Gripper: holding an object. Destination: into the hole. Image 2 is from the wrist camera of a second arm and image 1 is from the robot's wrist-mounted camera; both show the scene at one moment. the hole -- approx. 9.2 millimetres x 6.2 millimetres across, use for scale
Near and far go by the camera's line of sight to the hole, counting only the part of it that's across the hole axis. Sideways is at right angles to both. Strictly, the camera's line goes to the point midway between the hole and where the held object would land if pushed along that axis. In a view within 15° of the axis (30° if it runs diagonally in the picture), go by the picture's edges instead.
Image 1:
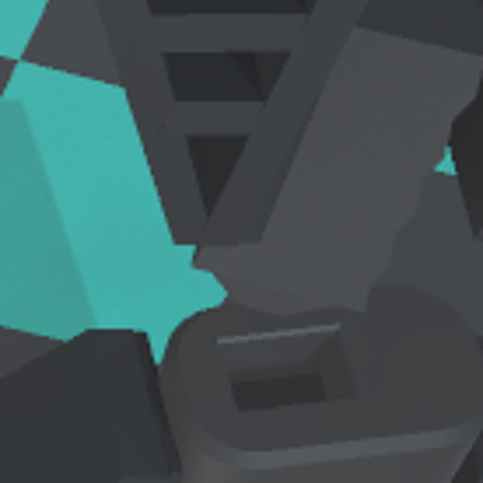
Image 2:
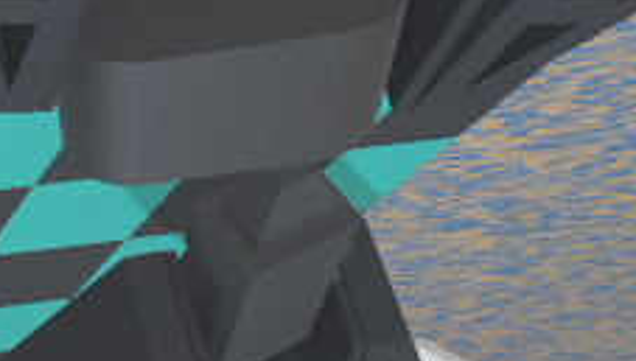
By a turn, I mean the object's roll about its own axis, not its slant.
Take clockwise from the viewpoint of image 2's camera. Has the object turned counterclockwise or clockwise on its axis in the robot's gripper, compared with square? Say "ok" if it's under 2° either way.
Counterclockwise
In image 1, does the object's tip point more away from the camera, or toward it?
Away
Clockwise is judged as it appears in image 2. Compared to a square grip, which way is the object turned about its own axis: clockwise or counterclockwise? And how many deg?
Counterclockwise, 20°
